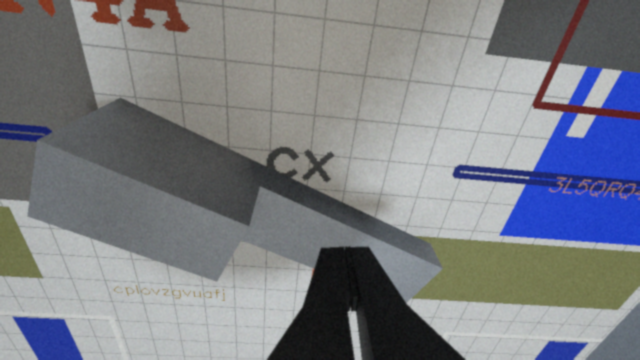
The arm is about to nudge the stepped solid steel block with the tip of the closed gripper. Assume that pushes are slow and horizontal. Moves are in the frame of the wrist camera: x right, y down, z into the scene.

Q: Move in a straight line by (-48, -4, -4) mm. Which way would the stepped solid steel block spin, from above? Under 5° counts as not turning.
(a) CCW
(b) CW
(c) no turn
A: c
